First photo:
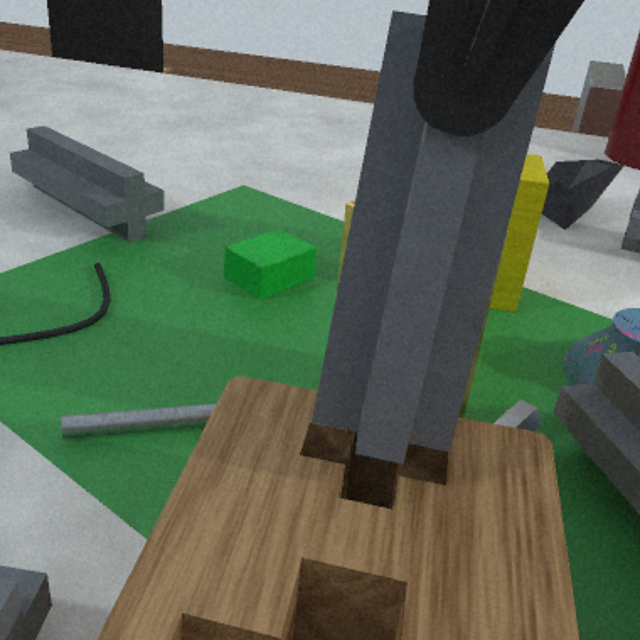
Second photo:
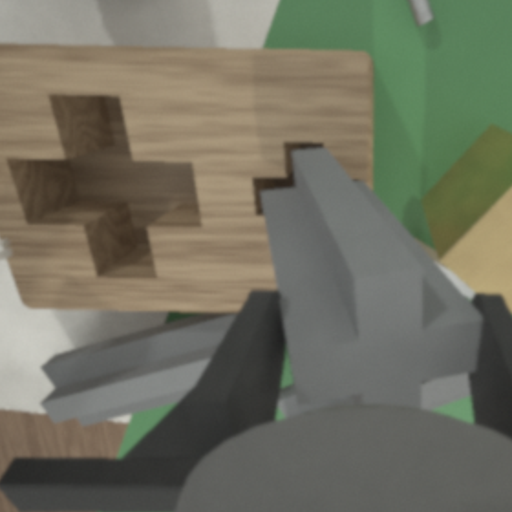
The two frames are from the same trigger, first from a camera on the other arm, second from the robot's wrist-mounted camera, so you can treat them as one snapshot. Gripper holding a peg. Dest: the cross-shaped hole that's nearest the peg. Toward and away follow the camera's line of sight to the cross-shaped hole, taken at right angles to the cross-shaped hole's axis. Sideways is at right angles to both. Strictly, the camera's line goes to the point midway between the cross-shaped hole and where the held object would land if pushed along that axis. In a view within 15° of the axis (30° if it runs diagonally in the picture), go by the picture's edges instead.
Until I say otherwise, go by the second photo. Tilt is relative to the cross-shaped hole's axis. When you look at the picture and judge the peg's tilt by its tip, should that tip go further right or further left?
The tip should go further right.
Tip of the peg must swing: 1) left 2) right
2
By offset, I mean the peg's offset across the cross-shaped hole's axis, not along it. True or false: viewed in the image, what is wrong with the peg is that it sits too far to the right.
True
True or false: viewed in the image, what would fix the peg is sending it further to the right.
False
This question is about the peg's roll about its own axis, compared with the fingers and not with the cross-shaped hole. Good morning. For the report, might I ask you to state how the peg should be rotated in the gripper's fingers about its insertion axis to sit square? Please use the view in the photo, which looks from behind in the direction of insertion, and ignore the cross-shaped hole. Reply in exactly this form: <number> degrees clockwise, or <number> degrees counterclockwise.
3.1 degrees clockwise
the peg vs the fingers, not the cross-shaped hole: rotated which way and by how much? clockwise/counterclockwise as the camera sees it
counterclockwise, 3.1°
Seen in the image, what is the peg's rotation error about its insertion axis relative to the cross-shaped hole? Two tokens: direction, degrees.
anticlockwise 3.5
